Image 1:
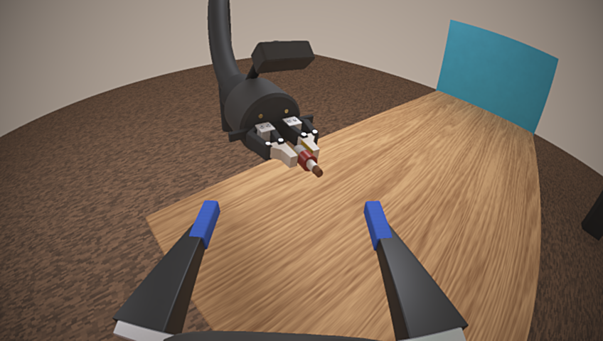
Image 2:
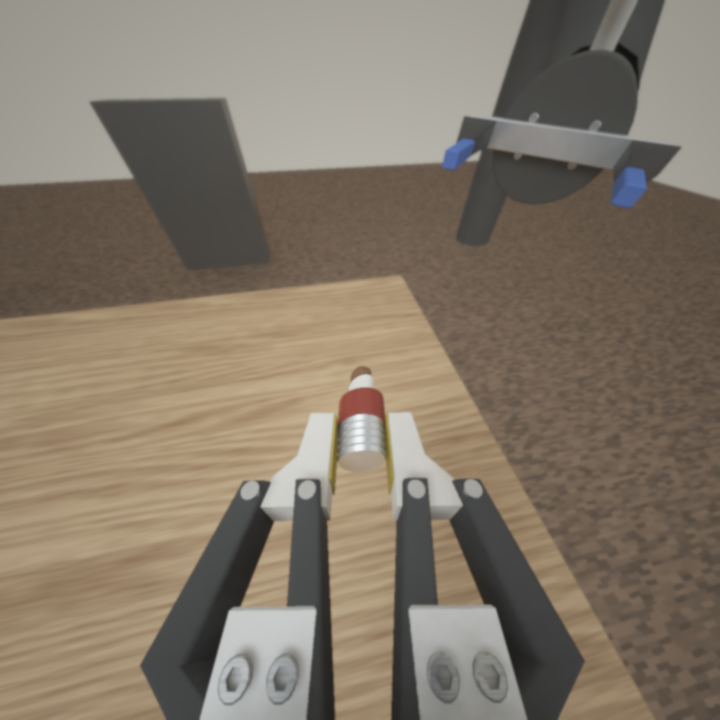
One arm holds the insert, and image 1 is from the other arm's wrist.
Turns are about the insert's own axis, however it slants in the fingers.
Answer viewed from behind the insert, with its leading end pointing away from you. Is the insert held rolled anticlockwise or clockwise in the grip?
Clockwise
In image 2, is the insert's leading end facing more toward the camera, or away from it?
Away
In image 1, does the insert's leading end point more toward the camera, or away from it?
Toward
